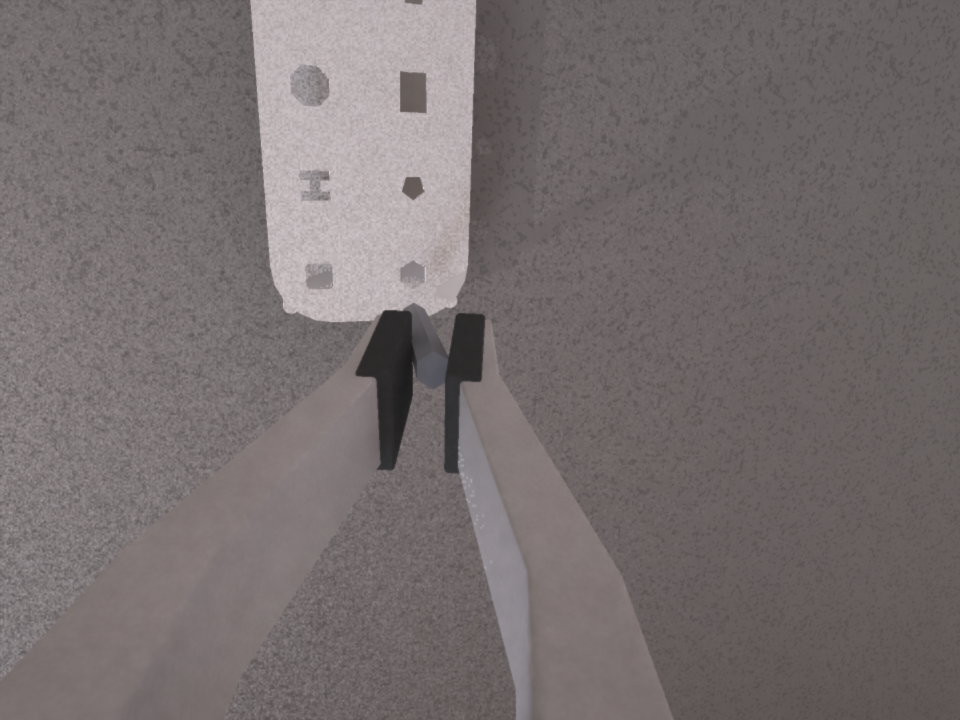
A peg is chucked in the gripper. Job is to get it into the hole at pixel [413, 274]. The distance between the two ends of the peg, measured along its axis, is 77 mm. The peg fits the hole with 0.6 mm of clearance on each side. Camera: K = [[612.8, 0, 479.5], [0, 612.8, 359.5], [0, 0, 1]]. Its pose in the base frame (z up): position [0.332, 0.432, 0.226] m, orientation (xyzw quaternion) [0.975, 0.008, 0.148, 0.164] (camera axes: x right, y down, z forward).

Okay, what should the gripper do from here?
Swing the peg's back end 8 degrees to the right and 7 degrees toward the bottom of the picture, pivoting on its tip. Shift the peg 2.2 mm to the right and 11.2 mm toward the top of the picture. Then guide it straight in.

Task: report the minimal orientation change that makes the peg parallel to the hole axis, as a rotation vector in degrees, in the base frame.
[6, 8, 0]

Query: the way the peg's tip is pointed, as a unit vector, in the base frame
[0.14, -0.11, -0.98]

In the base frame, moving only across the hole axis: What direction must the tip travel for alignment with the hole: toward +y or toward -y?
+y

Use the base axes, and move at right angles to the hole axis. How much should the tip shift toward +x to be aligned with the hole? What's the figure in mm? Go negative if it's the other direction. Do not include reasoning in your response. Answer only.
1.5
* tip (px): [413, 314]
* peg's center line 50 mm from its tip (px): [424, 344]
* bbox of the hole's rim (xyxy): [401, 261, 425, 287]
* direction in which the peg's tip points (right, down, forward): [-0.16, -0.22, 0.96]
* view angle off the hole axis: 16 degrees
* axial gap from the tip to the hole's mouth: 10.3 mm
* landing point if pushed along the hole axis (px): [408, 307]
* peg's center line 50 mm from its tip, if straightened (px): [451, 364]
